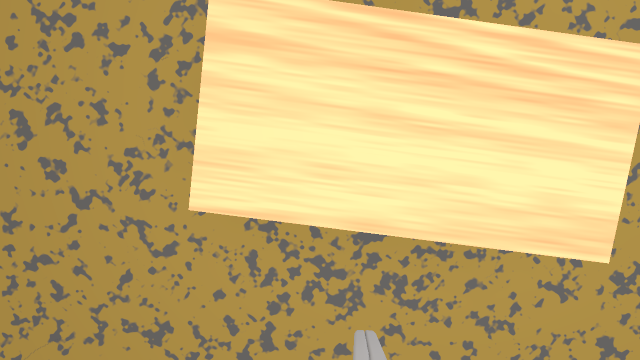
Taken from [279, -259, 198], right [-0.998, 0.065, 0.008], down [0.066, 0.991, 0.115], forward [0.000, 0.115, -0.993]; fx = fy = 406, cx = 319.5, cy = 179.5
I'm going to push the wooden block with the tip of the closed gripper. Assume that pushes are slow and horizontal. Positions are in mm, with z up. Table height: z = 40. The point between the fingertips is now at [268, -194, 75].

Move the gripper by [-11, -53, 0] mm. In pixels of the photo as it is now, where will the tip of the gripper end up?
[390, 166]

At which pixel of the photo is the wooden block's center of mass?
[392, 130]

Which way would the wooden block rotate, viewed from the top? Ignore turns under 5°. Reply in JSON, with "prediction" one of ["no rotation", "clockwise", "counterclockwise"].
{"prediction": "no rotation"}
